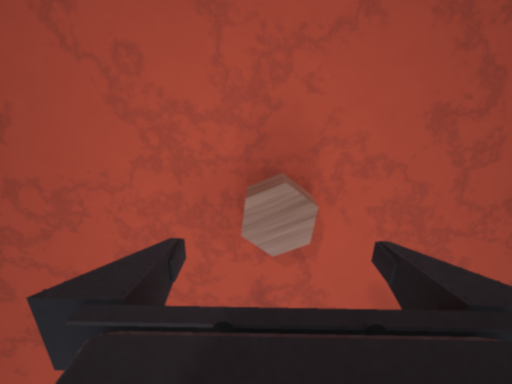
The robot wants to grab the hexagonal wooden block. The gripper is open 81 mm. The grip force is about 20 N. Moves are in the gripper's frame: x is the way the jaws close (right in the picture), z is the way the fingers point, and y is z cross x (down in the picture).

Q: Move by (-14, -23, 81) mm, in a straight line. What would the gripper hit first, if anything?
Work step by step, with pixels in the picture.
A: Path of the gripper's tip: (279, 249) to (251, 158)
Height above the table: 68 mm to -13 mm
After 72 mm, a finger hits the table at (316, 175).
Answer: The table

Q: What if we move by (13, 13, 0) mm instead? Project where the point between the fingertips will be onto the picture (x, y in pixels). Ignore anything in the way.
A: (306, 274)

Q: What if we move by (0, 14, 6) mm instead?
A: (276, 268)

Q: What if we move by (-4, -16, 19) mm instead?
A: (269, 199)

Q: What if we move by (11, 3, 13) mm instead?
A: (300, 240)
